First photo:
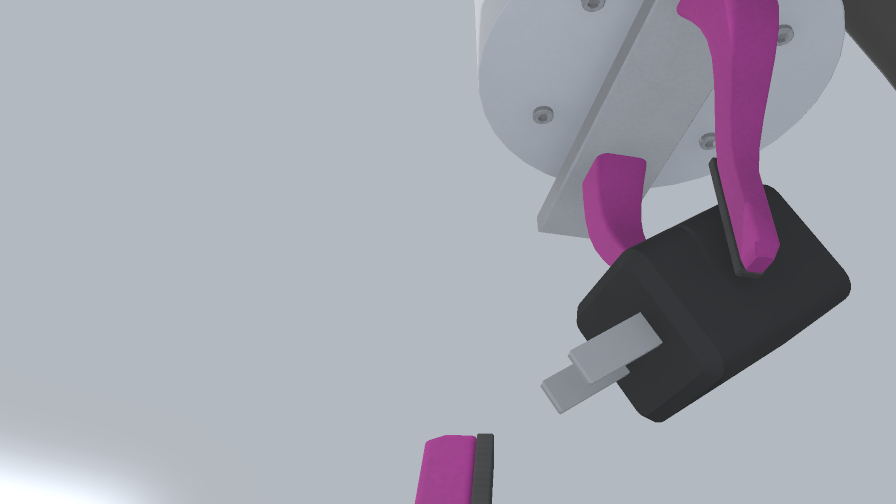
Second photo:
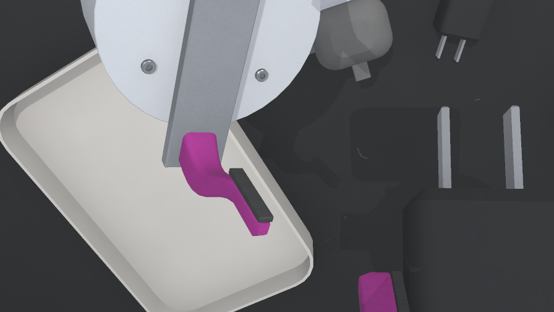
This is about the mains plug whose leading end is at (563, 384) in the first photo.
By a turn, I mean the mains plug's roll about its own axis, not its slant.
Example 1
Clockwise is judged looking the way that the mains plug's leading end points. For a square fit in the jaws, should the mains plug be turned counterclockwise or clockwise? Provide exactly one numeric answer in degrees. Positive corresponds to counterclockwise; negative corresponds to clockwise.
-5

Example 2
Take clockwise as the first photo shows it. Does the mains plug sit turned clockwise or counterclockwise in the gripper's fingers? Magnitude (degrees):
clockwise, 5°

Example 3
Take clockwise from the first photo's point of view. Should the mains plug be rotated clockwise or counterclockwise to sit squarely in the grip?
counterclockwise
